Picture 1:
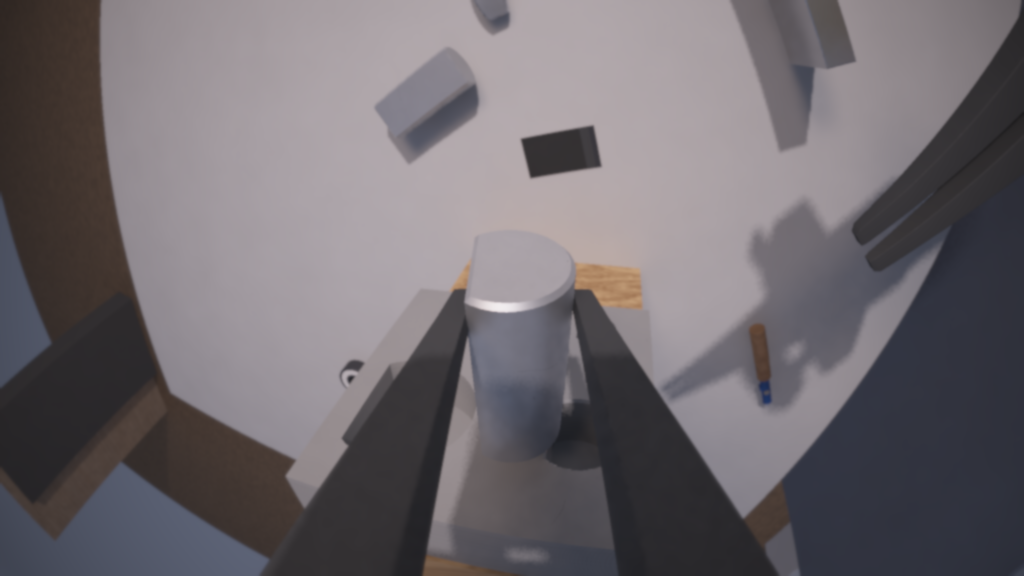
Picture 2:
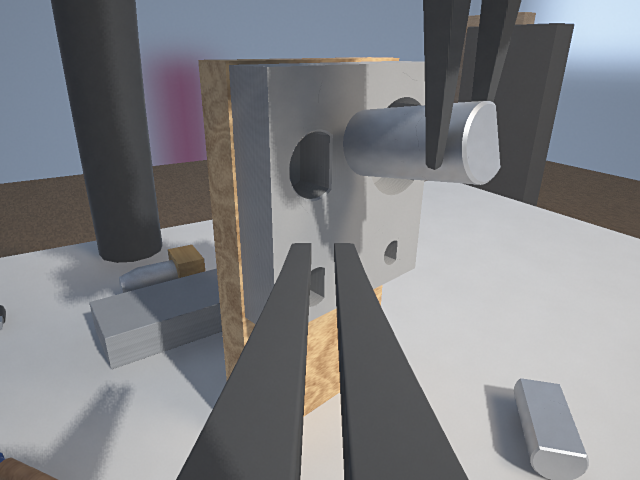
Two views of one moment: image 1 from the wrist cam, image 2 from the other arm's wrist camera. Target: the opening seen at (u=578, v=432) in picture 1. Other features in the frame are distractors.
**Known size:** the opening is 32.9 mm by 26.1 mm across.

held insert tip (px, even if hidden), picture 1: (512,423)
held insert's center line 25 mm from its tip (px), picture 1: (510,374)
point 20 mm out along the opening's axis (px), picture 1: (582,391)
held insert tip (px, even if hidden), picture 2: (364,143)
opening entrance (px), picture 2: (316,166)
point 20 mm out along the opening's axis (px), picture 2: (346,174)
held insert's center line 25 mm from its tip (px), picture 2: (405,143)
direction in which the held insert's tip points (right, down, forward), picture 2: [-0.64, -0.17, 0.75]
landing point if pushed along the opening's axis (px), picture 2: (348,140)
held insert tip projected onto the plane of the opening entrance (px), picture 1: (512,444)

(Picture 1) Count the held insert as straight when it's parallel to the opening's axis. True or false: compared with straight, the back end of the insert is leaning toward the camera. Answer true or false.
true

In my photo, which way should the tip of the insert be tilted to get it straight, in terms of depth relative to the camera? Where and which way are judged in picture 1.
Toward the camera

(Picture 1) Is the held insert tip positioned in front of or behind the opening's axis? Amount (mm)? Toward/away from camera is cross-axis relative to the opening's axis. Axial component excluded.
7 mm in front

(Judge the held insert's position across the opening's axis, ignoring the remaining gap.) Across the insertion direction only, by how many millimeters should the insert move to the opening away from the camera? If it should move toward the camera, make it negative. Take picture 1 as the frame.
+7 mm

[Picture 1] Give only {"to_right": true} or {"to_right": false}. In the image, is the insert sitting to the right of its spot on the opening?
{"to_right": false}

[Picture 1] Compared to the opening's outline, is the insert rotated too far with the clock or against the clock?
against

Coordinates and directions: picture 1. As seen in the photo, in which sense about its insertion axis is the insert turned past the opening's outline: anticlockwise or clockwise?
anticlockwise

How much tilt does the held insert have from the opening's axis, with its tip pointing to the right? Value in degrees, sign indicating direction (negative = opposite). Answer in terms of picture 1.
-1.1
